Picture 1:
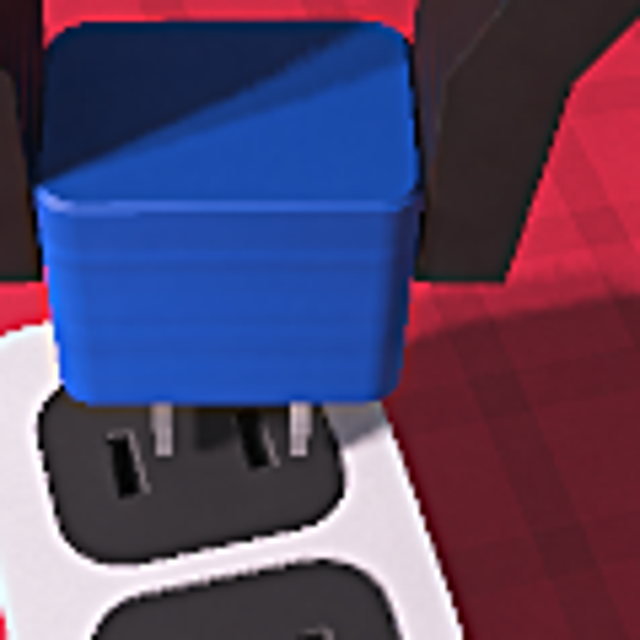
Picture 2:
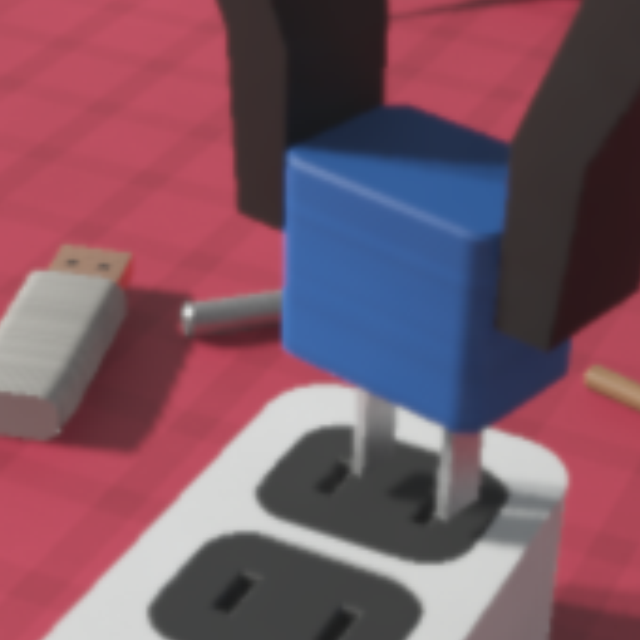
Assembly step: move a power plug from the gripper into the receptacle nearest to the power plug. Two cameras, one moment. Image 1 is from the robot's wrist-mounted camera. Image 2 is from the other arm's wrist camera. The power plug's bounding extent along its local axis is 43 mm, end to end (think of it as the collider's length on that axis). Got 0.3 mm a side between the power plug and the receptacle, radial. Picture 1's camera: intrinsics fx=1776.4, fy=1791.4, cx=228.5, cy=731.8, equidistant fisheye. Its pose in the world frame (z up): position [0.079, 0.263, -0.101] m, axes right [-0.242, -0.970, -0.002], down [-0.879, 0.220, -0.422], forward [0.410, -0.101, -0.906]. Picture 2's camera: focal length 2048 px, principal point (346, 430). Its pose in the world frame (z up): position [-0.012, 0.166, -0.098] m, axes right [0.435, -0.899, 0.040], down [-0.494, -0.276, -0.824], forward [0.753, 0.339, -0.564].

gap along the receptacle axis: 2.0 mm
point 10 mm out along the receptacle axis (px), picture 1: (187, 388)
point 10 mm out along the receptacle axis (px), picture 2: (387, 422)
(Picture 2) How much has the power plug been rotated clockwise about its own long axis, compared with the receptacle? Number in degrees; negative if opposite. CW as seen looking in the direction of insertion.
14
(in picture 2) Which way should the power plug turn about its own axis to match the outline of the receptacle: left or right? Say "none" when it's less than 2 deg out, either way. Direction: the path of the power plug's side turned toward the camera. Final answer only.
right
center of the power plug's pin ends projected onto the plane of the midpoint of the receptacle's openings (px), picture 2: (413, 501)
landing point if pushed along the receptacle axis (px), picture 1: (231, 441)
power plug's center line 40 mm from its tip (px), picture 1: (228, 131)
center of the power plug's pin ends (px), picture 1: (231, 429)
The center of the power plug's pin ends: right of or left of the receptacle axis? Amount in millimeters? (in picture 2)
right, 3.7 mm
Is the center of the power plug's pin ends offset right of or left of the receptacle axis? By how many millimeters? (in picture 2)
right, 3.7 mm
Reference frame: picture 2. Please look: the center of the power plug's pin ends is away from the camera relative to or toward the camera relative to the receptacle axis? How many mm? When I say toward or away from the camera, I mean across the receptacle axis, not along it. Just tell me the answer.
toward, 1.7 mm
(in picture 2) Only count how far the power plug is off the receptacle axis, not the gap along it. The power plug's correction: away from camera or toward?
Away from the camera.
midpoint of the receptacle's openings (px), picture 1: (190, 449)
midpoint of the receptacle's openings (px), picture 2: (383, 491)
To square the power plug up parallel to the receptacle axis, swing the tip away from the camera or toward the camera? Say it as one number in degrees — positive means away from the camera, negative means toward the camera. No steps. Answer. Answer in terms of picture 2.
1
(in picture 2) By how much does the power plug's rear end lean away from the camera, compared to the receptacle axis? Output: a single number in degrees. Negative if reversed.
1
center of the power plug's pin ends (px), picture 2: (414, 487)
